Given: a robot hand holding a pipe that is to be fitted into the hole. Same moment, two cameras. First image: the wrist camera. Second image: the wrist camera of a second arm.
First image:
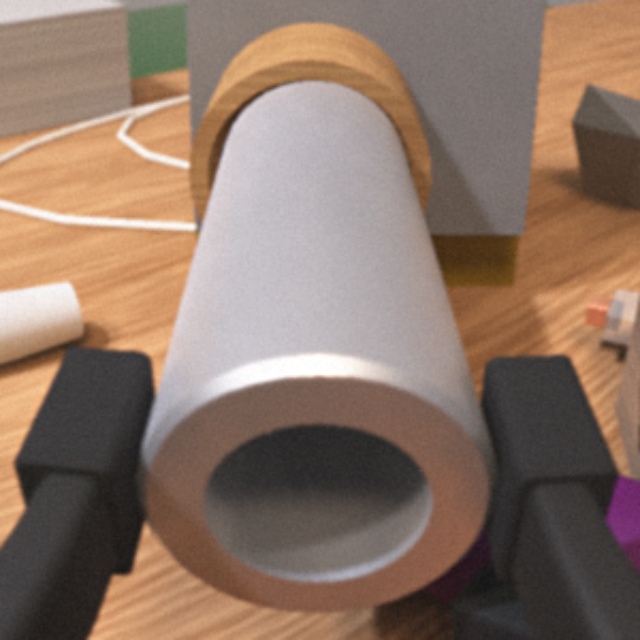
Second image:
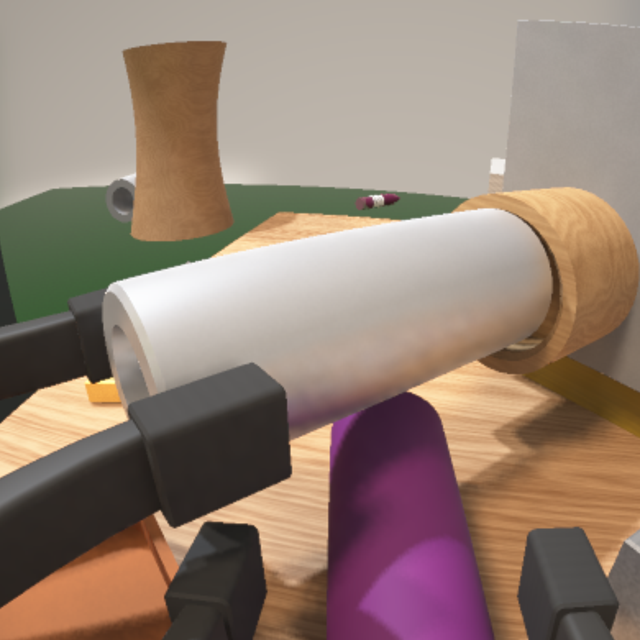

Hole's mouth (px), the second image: (497, 286)
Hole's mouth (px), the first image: (309, 179)
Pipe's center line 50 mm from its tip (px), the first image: (314, 295)
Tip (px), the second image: (494, 276)
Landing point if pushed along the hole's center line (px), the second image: (501, 275)
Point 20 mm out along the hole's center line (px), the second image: (445, 301)
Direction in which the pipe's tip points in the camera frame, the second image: [0.74, -0.30, 0.60]
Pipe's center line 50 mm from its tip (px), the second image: (338, 322)
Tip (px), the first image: (313, 168)
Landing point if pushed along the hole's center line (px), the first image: (313, 163)
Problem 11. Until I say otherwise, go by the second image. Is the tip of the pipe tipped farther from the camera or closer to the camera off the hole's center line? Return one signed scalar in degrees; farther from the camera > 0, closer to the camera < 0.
+1
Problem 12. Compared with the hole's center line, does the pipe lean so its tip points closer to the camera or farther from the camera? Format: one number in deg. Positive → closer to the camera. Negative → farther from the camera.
-1
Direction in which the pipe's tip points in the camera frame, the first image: [-0.01, -0.31, 0.95]
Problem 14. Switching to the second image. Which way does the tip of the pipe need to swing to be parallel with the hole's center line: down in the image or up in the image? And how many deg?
0°
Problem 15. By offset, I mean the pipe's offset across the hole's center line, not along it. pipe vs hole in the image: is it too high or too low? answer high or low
high
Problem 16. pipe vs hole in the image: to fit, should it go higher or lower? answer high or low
low
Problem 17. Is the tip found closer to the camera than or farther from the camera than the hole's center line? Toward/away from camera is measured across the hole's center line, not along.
Closer
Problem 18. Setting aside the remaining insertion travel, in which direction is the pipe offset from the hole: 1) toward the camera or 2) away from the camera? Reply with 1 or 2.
1
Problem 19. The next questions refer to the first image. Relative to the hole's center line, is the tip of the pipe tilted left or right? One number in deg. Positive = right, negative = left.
-1
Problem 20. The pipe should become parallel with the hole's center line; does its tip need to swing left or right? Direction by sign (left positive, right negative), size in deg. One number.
-1
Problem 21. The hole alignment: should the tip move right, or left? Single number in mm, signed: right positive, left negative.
-0.6
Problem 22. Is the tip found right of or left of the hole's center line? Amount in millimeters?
Right, 0.6 mm
